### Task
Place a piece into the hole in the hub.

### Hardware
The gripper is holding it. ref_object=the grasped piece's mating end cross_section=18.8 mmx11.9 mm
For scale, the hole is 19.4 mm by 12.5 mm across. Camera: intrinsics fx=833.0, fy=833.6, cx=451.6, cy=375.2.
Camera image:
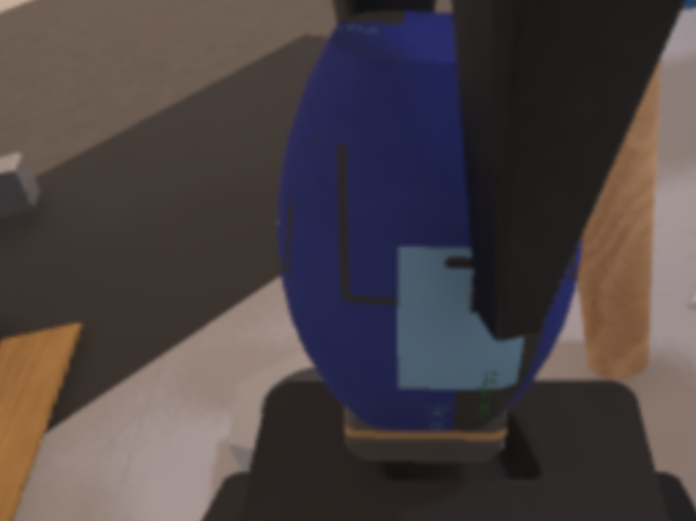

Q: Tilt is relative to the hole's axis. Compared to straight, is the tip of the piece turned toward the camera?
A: Yes
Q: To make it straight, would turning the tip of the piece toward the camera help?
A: No
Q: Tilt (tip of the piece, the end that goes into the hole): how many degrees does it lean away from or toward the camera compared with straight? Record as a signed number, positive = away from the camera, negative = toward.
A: -3°
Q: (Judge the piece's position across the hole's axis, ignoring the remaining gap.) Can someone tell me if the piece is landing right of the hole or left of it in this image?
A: It's landing left of it.
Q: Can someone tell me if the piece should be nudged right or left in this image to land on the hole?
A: It should be nudged right.
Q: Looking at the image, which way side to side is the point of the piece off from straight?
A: Left
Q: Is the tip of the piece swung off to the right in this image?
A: No.
